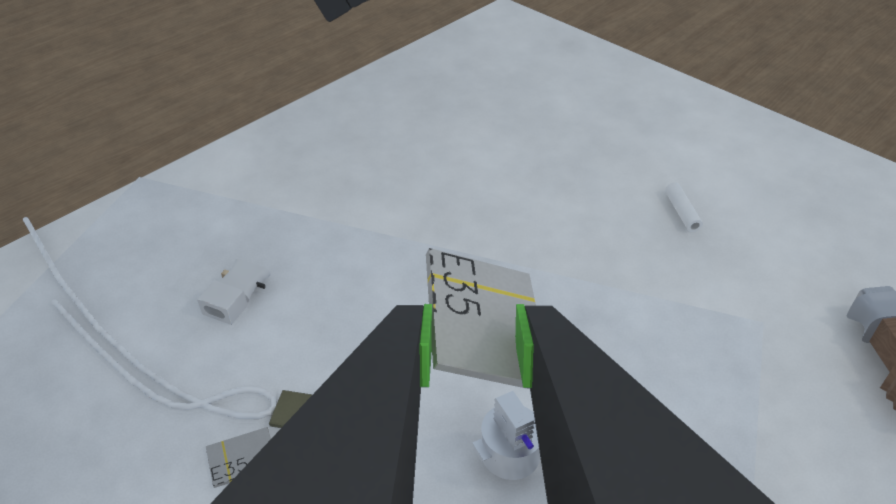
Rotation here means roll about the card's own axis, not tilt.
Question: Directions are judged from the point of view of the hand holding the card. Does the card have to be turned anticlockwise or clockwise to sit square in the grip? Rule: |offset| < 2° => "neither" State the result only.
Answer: anticlockwise
